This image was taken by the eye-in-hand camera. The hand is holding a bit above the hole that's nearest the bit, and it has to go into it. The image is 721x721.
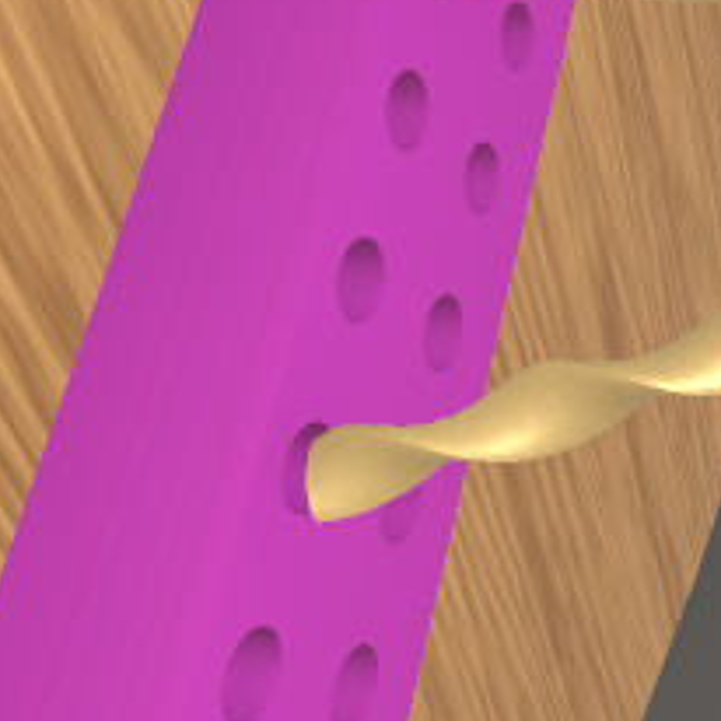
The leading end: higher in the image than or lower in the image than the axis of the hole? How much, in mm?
1 mm lower
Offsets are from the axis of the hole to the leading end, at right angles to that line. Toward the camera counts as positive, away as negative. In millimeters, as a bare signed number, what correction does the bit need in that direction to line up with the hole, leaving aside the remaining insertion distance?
-3
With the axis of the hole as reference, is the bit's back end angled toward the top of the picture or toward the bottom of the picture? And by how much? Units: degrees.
20 degrees up
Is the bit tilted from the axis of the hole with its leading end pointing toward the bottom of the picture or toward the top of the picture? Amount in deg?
20 degrees down
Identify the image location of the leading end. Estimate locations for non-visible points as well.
(319, 479)
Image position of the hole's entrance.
(309, 468)
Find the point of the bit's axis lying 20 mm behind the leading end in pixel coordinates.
(472, 431)
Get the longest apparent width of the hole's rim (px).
95
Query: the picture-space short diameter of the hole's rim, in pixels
51
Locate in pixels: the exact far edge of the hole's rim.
(334, 470)
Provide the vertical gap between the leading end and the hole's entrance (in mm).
3
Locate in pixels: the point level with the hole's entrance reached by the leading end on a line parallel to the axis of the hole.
(292, 476)
